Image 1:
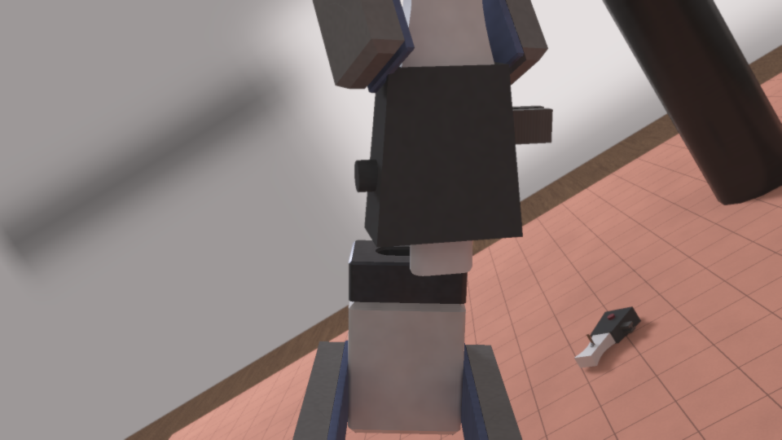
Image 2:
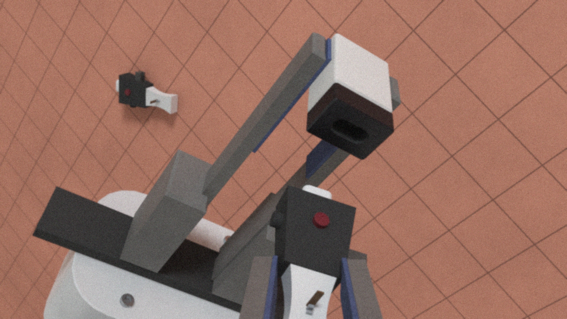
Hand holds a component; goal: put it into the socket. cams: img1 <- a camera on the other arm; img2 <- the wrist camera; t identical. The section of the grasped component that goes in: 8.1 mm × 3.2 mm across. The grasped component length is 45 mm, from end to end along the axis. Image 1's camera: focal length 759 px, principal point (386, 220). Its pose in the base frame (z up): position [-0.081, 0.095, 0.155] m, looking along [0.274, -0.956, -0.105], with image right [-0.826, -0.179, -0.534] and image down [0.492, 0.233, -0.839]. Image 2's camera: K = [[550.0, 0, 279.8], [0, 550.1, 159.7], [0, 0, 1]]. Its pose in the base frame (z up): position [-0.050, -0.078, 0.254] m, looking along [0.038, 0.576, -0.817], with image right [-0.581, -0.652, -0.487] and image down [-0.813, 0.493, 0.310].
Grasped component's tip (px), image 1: (441, 270)
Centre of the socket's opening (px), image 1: (407, 251)
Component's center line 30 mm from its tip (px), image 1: (441, 29)
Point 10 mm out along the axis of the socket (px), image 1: (409, 187)
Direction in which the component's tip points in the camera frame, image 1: [0.02, 0.97, 0.26]
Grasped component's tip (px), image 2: (317, 191)
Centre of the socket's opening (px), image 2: (349, 131)
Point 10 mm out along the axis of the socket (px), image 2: (350, 161)
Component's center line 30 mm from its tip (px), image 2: (307, 293)
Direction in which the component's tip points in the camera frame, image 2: [0.12, -0.71, 0.70]
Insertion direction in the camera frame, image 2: [0.08, -0.71, 0.70]
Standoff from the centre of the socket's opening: 0.31 cm
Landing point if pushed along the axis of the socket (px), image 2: (317, 182)
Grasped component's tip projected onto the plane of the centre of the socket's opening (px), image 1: (440, 293)
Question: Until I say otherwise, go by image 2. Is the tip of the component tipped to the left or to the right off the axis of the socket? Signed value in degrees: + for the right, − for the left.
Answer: 2
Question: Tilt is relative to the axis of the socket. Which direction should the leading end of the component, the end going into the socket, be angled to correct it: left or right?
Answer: left
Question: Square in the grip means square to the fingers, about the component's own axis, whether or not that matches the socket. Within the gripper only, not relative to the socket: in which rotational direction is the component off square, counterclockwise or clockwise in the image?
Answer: Clockwise
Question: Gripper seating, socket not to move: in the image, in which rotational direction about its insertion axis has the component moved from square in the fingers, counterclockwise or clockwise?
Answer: Clockwise
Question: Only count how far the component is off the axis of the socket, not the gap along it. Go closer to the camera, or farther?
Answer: Closer.
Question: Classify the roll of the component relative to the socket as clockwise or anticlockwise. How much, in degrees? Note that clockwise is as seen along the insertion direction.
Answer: Anticlockwise, 12°
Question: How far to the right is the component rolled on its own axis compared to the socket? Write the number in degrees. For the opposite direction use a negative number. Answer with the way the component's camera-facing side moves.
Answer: -12
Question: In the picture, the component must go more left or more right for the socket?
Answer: More right
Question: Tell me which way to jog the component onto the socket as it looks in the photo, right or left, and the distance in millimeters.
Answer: Right, 7.8 millimeters
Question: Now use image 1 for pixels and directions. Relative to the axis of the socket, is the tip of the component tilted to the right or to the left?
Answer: Right
